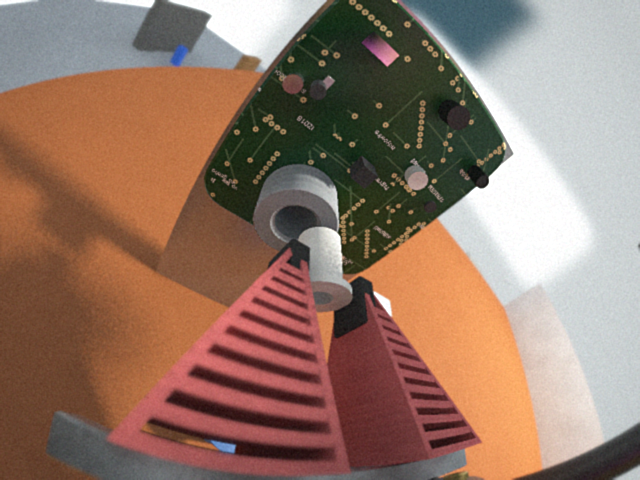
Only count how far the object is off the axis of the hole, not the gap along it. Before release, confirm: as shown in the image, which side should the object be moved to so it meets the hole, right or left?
Left
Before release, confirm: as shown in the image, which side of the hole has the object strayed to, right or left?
Right
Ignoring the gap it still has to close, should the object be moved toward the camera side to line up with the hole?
Yes
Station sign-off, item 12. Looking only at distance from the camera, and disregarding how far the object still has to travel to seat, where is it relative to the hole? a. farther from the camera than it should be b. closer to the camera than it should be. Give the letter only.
a
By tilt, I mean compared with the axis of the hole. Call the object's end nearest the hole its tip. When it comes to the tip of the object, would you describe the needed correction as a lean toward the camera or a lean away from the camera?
Away
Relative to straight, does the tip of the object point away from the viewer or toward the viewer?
toward
